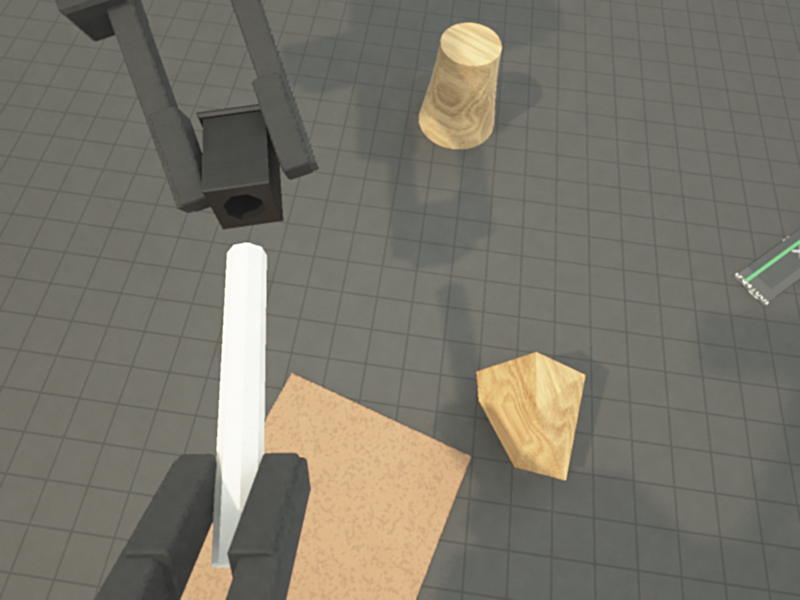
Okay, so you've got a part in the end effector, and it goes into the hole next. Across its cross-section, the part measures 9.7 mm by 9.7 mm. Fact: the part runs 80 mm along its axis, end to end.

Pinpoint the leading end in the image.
[247, 252]

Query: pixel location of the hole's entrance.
[244, 207]

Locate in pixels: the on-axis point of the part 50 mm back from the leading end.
[241, 427]

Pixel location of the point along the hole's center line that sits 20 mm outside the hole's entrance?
[246, 265]

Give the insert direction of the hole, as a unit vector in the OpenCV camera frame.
[-0.14, -0.87, 0.46]

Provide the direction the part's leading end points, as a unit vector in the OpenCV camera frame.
[-0.10, -0.87, 0.48]

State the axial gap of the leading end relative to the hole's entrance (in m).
0.0148 m

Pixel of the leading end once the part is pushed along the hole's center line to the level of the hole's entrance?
[246, 210]

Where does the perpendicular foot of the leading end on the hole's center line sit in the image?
[245, 249]

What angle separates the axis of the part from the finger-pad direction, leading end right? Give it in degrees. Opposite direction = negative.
-5

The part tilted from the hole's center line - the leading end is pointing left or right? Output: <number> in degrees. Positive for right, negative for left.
3

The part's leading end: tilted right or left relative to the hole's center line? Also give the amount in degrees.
Right, 3°

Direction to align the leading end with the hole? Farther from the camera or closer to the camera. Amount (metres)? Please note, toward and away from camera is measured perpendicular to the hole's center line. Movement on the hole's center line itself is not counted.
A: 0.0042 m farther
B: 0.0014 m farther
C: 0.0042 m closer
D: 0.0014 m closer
D

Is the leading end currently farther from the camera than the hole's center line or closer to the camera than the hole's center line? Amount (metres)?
Farther, 0.0014 m
